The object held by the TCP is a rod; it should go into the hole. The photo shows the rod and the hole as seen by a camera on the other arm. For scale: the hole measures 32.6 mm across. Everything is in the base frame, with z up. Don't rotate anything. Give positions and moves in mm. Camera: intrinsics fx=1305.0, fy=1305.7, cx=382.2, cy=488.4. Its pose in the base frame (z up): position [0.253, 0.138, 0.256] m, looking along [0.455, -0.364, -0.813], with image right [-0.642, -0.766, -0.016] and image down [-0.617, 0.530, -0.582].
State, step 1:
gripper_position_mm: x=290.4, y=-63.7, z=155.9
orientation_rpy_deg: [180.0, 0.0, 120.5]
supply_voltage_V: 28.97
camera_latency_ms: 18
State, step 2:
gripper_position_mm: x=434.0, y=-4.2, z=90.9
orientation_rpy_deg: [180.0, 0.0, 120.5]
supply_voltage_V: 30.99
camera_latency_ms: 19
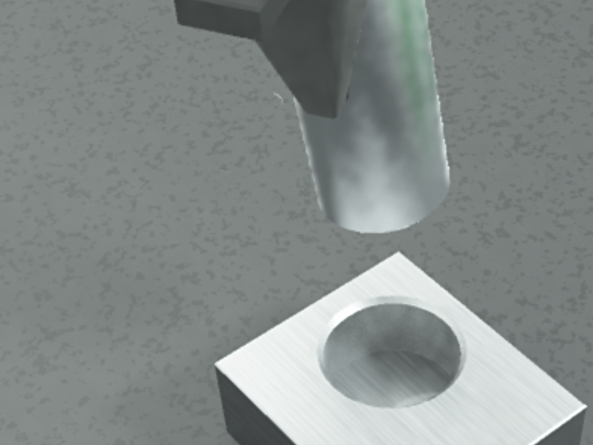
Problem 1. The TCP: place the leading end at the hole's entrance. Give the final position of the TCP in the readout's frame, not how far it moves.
x=416.0, y=9.3, z=63.3
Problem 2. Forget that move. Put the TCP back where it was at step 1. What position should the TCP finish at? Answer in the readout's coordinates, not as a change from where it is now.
x=290.4, y=-63.7, z=155.9
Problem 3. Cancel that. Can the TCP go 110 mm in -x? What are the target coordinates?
x=324.0, y=-4.2, z=90.9
